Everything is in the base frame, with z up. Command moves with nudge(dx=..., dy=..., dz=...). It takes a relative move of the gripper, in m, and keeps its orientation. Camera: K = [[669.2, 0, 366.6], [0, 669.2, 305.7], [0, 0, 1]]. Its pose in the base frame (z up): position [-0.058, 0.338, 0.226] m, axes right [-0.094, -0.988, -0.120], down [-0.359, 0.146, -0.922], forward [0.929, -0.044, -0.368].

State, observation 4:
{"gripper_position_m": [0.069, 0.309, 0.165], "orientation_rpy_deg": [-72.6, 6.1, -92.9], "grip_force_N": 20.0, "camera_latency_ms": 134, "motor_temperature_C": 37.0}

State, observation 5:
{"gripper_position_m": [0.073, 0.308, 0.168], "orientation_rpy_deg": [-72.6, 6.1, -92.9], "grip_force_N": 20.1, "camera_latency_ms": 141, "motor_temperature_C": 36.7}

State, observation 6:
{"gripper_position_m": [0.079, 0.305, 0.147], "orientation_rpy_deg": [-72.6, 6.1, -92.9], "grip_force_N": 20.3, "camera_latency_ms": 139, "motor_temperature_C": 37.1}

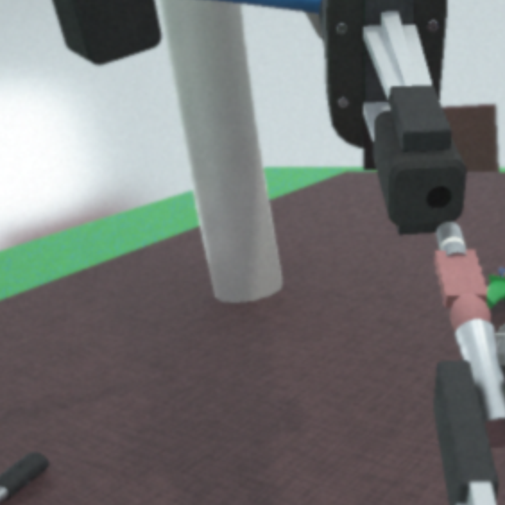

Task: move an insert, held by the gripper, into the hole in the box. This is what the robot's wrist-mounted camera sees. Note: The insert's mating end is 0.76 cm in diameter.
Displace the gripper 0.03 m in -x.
nudge(dx=-0.030, dy=0.000, dz=0.000)

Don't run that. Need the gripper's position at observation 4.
[0.069, 0.309, 0.165]

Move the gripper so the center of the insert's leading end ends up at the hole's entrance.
nudge(dx=0.021, dy=-0.002, dz=0.006)
